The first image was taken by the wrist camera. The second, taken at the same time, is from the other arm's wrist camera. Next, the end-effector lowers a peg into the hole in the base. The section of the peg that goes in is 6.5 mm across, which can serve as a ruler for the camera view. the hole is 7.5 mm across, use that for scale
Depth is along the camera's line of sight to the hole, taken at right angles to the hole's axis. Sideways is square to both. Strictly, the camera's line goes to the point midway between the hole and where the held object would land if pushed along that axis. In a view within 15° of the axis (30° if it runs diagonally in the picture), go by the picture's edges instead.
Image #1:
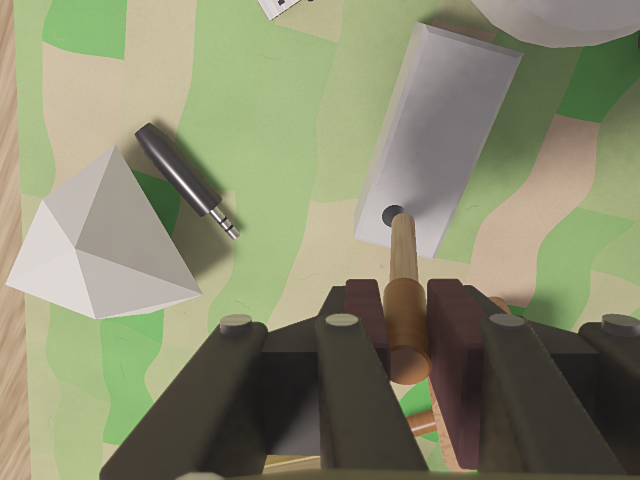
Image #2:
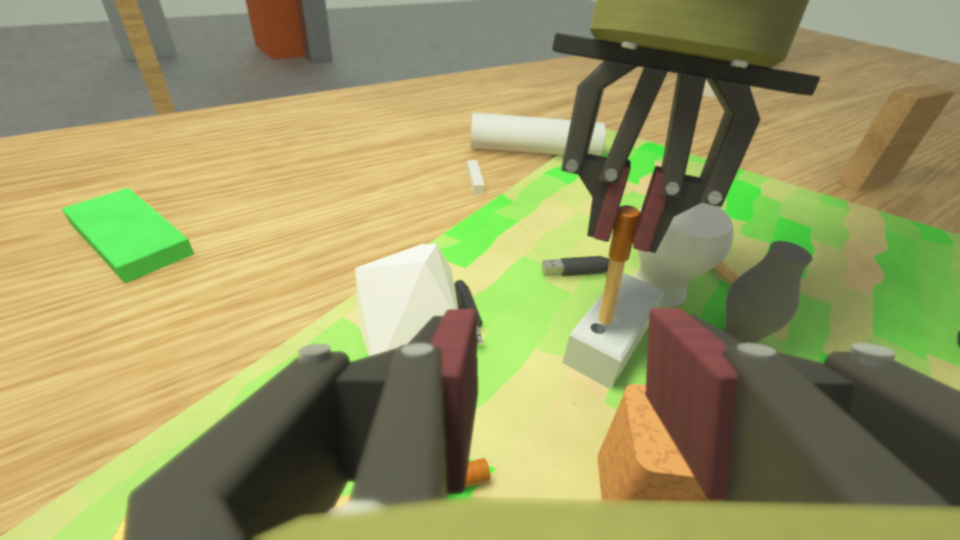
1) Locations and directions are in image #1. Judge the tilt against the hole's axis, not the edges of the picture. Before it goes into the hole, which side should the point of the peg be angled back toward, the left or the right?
It should be angled back toward the left.
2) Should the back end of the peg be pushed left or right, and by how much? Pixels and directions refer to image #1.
Right, 4°
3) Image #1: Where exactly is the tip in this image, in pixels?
[403, 223]
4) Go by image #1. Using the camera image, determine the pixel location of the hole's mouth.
[394, 216]
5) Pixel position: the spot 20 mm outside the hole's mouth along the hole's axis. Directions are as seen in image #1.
[399, 247]
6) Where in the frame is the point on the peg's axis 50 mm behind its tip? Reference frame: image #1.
[404, 330]
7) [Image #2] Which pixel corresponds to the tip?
[605, 319]
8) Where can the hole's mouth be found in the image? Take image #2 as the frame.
[597, 328]
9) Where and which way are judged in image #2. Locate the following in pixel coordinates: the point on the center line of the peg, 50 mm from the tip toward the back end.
[623, 231]
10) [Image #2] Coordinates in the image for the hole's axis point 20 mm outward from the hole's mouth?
[607, 298]
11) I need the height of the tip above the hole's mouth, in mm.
7 mm
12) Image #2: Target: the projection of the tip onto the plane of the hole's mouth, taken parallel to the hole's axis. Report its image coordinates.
[602, 328]
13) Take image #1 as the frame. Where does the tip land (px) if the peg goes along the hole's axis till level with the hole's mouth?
[401, 214]
